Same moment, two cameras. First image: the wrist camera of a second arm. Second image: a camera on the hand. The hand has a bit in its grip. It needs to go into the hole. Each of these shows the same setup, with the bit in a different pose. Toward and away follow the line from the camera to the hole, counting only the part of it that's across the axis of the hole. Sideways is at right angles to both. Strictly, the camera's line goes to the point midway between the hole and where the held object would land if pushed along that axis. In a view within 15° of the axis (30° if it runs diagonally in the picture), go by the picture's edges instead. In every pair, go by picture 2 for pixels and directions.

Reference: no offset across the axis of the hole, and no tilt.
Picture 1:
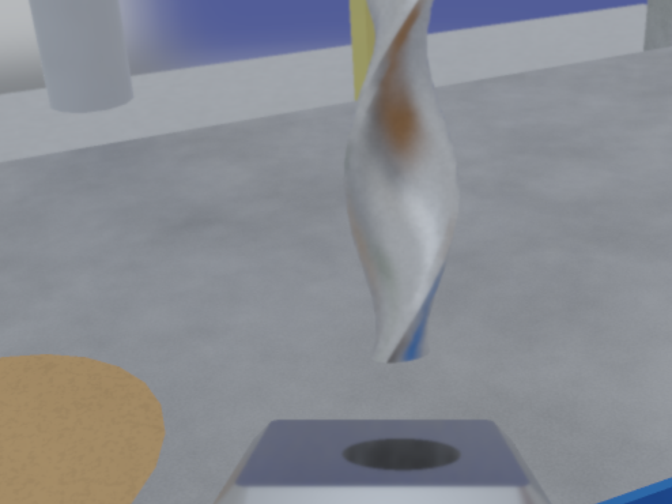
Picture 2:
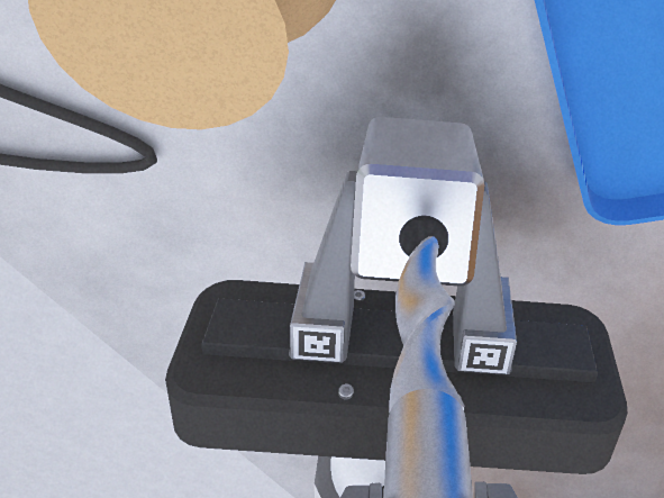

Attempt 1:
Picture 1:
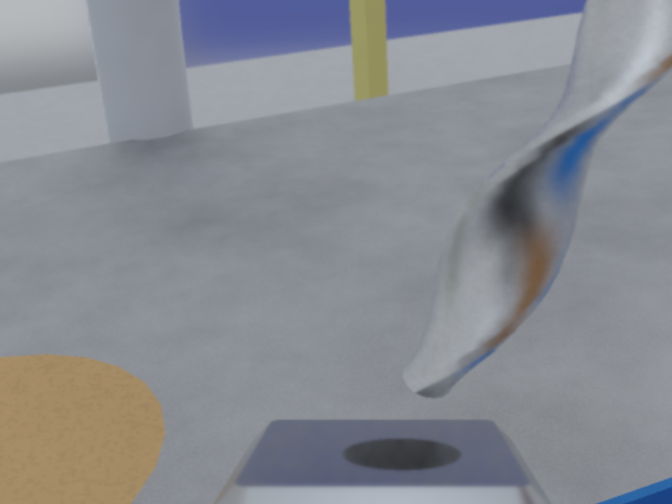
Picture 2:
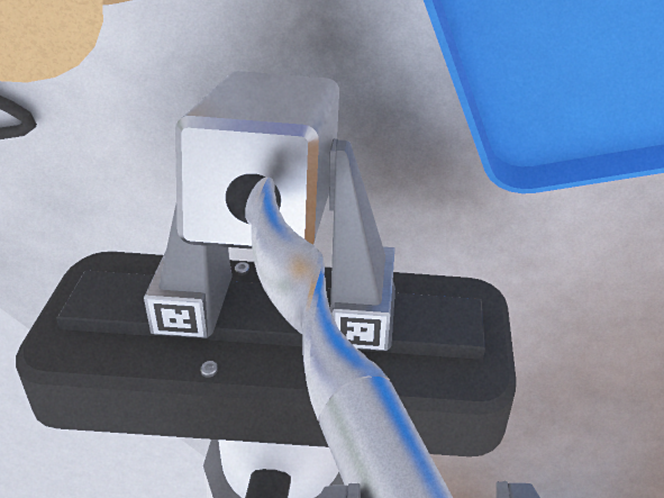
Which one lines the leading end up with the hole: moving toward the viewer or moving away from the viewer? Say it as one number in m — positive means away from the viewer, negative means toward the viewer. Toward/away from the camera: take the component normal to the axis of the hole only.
0.0044
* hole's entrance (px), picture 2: (253, 199)
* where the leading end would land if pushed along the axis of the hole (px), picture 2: (267, 186)
